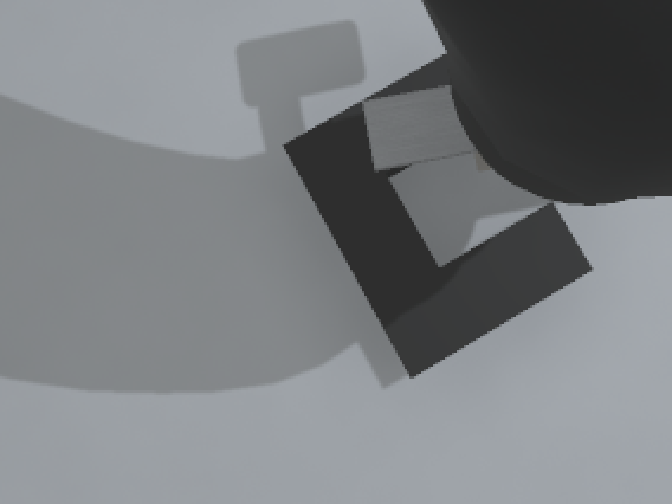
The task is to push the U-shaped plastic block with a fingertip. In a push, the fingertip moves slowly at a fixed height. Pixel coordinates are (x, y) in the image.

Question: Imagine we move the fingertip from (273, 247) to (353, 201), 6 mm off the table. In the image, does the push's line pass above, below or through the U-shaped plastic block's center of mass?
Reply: Above it

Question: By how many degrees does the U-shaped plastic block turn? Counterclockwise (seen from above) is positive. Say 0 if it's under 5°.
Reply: -16
